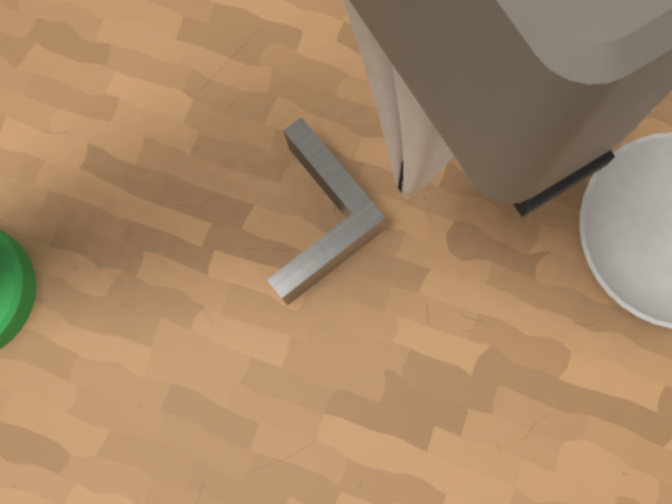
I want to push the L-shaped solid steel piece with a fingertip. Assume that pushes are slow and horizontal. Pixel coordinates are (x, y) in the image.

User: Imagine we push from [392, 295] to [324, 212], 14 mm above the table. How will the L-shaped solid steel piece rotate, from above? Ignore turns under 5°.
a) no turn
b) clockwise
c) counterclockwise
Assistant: a
